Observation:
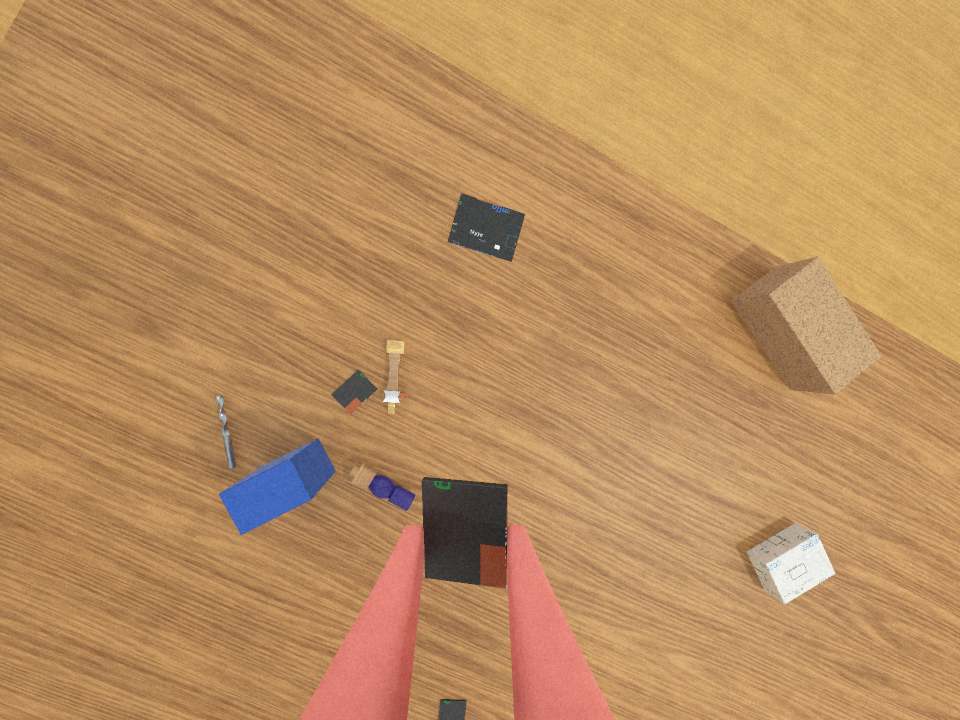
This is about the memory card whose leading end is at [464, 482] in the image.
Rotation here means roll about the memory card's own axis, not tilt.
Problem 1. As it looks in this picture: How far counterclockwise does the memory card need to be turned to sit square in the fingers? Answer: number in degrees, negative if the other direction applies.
+10

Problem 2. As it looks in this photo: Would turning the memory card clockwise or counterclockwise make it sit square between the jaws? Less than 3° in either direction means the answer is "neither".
Counterclockwise

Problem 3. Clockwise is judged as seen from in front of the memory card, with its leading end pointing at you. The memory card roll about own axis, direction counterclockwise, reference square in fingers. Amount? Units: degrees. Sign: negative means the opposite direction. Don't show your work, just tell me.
-10

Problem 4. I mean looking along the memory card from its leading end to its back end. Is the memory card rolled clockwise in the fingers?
Yes

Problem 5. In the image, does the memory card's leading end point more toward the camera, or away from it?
Toward
